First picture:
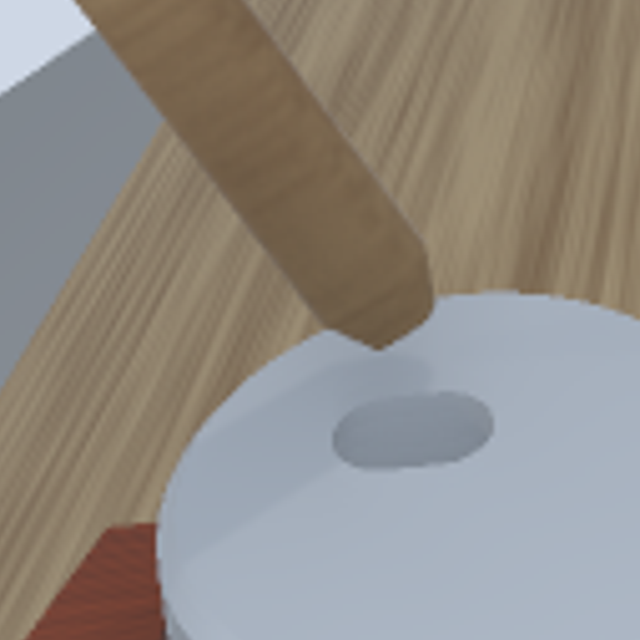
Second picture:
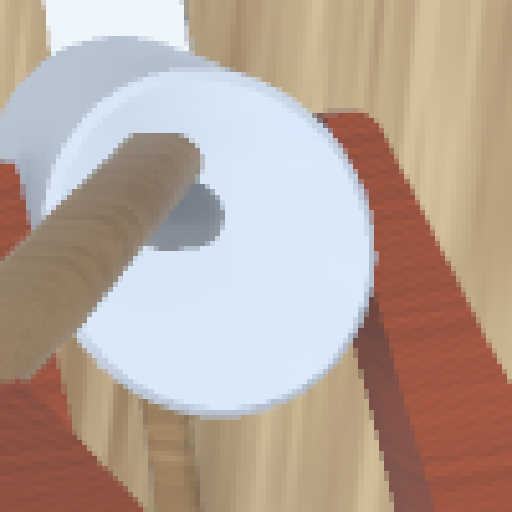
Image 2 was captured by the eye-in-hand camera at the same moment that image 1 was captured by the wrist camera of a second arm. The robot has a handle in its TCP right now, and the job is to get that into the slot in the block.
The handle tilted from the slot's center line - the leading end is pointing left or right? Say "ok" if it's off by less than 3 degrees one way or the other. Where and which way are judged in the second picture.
Right

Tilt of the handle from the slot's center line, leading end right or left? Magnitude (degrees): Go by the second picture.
Right, 28 degrees

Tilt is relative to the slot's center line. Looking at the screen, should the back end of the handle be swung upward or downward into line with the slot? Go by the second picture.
upward

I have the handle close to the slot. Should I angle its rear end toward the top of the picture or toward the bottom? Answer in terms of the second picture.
Top

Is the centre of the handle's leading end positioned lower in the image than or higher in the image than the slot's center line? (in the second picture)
Higher

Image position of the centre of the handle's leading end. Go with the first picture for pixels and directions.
(403, 322)

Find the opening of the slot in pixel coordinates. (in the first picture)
(413, 429)

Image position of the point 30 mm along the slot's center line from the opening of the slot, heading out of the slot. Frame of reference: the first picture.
(363, 5)

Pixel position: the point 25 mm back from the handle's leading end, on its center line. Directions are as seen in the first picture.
(200, 53)

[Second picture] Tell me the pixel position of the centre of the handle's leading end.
(168, 150)

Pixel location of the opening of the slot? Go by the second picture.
(179, 216)

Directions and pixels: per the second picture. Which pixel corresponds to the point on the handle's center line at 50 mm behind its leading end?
(53, 278)

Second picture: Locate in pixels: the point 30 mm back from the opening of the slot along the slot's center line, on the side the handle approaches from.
(266, 281)

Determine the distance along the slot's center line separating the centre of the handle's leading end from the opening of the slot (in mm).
3 mm

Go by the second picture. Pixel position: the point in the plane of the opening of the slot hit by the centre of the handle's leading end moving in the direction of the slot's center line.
(161, 146)

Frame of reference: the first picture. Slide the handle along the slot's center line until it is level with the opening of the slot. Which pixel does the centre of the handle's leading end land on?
(407, 356)

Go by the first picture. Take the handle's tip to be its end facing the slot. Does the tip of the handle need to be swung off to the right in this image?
No.

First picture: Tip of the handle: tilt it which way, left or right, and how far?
29° to the left

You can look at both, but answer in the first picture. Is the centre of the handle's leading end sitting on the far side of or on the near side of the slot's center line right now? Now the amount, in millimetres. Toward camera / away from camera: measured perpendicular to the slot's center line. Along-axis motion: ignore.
Far side, 8 mm

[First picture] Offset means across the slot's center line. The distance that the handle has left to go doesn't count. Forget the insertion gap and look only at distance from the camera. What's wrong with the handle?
Too far from the camera.
